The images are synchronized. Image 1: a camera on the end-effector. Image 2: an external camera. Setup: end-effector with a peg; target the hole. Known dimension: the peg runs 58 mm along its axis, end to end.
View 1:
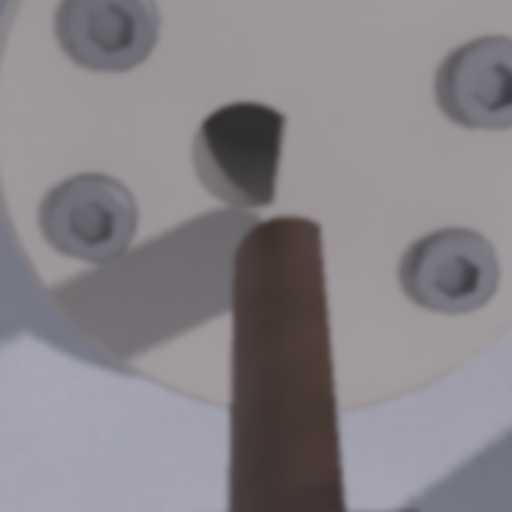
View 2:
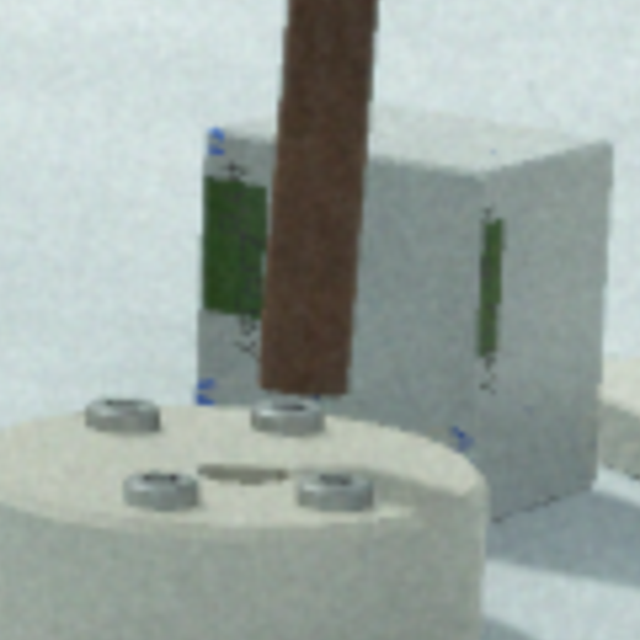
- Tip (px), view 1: [288, 266]
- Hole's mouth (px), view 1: [246, 157]
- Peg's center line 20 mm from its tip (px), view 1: [295, 403]
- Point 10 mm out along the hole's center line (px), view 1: [239, 202]
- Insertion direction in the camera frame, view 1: [0.01, -0.43, 0.90]
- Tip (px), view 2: [302, 388]
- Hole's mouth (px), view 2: [244, 472]
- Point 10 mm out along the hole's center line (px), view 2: [248, 363]
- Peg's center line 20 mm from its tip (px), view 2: [319, 169]
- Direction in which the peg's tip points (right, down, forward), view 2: [-0.10, 0.97, 0.22]
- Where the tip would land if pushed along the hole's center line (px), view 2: [299, 461]
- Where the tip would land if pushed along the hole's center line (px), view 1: [290, 233]

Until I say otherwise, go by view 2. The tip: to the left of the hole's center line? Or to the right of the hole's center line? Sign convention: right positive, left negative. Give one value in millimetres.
4.9

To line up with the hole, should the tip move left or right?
Left

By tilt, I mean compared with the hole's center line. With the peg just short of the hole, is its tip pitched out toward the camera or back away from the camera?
Out toward the camera

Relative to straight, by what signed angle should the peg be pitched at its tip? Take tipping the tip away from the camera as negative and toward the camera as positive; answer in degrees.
-3°

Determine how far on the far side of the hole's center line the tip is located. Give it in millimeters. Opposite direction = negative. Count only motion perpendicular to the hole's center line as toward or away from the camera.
5.1

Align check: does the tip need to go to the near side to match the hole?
Yes

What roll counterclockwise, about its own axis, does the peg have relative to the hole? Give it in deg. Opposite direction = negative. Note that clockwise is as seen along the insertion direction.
9

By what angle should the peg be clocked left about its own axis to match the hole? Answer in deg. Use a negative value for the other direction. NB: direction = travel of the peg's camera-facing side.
9
